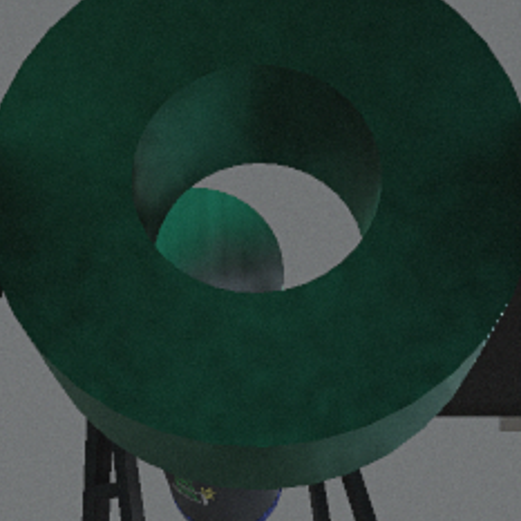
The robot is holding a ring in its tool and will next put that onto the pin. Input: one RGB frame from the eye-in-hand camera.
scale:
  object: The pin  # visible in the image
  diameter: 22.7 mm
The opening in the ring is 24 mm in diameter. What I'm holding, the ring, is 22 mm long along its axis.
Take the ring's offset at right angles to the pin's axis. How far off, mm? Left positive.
-8.2 mm
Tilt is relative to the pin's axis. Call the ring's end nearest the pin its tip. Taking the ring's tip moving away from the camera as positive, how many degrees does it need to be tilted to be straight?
-2°
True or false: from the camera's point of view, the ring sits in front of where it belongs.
True
